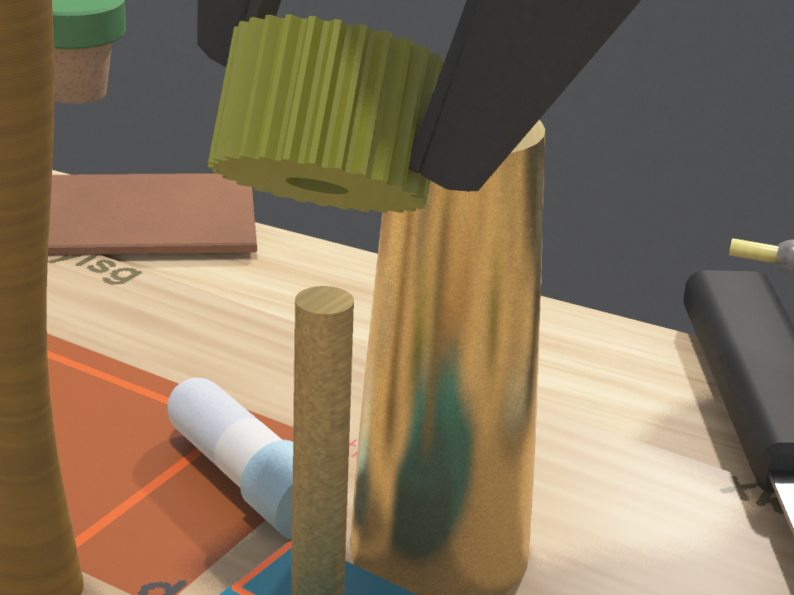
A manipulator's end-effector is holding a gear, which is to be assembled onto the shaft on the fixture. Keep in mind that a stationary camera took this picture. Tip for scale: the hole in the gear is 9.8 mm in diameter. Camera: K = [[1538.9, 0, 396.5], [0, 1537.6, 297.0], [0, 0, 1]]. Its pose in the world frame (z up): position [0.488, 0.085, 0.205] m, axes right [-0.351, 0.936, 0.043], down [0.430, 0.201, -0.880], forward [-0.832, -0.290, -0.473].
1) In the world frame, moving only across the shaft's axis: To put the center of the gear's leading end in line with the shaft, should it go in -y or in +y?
+y

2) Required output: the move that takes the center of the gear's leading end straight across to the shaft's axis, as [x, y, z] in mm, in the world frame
[-1.6, 1.0, 0.0]

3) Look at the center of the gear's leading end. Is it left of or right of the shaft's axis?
left

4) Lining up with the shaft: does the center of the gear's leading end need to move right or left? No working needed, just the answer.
right

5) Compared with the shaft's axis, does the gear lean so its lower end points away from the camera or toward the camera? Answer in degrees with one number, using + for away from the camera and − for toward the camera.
-34.8

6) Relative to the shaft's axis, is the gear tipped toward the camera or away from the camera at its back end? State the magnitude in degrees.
away, 34.8°

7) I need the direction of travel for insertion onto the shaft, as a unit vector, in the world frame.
[0.00, 0.00, -1.00]

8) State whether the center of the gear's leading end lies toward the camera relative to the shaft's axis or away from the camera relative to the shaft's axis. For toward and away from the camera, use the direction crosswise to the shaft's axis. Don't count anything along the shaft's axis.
toward

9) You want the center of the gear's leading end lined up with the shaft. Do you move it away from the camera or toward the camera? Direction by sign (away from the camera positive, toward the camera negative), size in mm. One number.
+1.1

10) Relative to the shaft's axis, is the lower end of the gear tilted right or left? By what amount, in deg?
left, 9.0°

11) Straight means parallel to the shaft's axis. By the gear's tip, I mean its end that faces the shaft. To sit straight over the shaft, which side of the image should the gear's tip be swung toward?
Right
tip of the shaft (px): [324, 299]
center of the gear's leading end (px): [317, 186]
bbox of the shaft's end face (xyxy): [295, 286, 354, 314]
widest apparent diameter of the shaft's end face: 59 px
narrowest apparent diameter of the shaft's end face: 28 px
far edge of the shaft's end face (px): [324, 286]
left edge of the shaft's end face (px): [295, 299]
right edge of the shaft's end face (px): [354, 300]
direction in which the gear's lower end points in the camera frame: [-0.17, 0.98, -0.12]
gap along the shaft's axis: 20.3 mm
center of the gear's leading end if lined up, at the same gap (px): [327, 183]
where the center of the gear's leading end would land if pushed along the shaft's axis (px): [314, 303]
